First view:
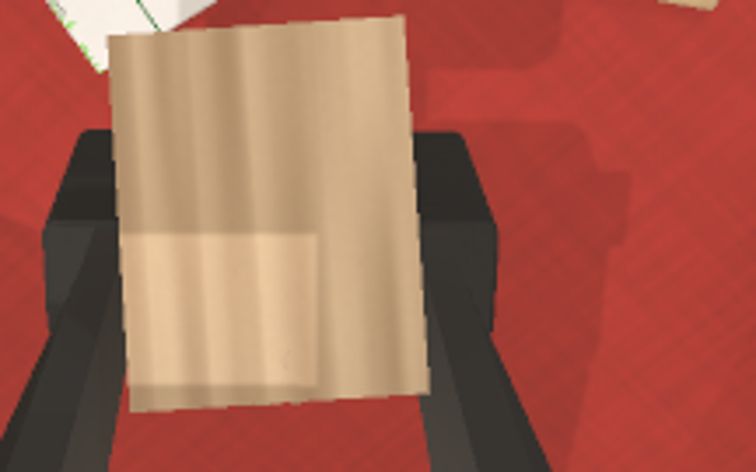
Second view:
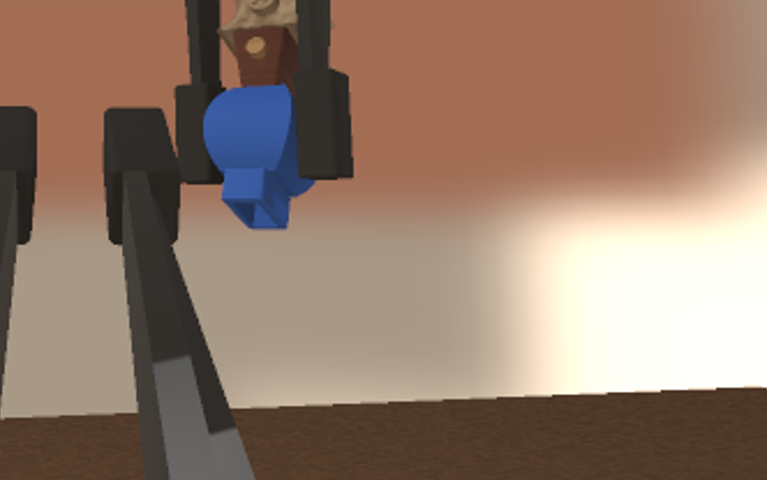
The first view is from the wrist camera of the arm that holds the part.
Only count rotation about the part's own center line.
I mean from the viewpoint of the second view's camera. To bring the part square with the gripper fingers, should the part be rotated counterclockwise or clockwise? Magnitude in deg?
counterclockwise, 4 degrees
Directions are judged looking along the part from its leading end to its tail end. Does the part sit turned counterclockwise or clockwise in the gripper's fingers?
clockwise
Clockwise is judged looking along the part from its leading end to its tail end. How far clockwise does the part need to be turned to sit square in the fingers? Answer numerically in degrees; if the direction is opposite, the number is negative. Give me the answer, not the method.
-4
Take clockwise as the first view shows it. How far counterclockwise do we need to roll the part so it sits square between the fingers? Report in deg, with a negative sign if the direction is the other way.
-4
